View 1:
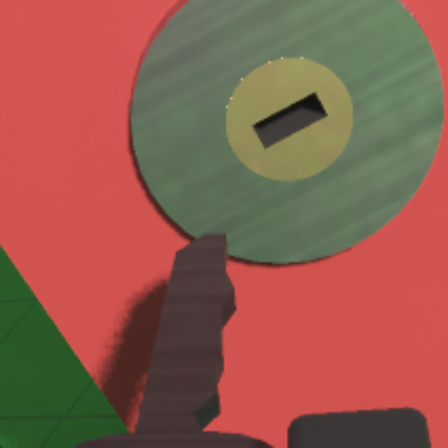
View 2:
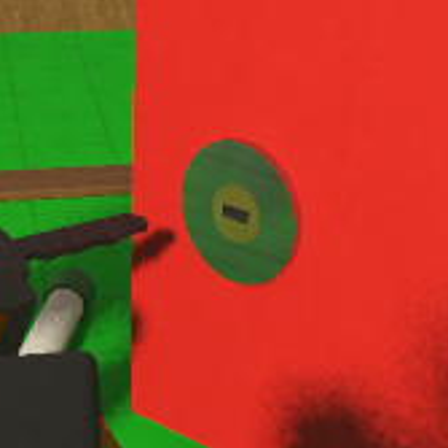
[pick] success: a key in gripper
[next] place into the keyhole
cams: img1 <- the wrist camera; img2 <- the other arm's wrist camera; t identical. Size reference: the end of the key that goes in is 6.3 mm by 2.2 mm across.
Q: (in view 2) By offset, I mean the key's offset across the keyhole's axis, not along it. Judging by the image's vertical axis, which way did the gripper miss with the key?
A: Up
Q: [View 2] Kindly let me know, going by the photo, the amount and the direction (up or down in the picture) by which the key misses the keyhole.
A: Up, 5.1 mm
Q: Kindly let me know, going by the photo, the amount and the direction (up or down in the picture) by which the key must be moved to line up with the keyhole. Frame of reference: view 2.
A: Down, 5.1 mm
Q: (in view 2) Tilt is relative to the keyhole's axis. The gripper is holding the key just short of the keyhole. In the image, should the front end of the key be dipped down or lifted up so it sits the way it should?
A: up
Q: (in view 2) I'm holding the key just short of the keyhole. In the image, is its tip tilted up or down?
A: Down
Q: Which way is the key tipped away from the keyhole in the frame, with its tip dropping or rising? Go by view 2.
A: dropping
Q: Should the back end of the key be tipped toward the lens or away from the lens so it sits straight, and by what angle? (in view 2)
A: Toward the lens, 10°
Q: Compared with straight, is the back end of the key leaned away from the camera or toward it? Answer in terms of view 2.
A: Away from the camera
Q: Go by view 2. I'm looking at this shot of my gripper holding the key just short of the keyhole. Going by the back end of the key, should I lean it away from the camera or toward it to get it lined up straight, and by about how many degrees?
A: Toward the camera, 10°
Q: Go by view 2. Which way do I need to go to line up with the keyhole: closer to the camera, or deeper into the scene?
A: Closer to the camera.
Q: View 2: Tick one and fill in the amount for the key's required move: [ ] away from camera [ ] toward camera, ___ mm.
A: Toward camera, 8.5 mm
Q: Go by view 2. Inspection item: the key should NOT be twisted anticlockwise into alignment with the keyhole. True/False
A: False
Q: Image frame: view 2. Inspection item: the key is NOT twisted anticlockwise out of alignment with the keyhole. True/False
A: True
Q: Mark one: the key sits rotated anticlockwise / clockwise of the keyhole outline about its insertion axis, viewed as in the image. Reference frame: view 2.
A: clockwise
